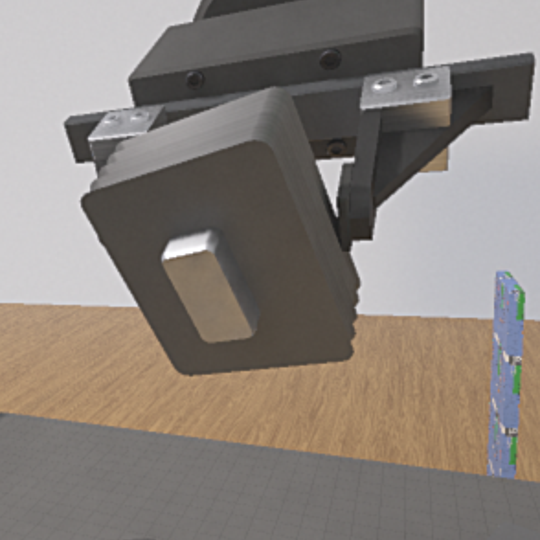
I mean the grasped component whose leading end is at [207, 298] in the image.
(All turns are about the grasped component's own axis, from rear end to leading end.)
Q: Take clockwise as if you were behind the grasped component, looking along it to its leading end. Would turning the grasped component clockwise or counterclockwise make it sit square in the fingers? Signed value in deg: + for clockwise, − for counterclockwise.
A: -13

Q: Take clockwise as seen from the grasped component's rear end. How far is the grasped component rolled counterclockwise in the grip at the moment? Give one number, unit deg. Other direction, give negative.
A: -13
